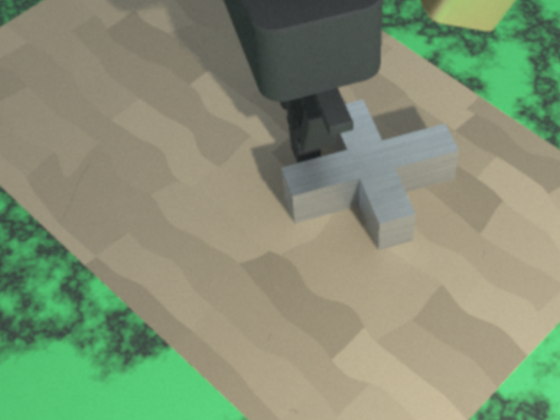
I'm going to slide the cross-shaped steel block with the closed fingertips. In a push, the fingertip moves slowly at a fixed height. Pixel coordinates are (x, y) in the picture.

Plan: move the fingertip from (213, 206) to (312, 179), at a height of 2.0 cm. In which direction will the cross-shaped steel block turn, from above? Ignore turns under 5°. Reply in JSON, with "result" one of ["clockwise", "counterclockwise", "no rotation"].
{"result": "no rotation"}
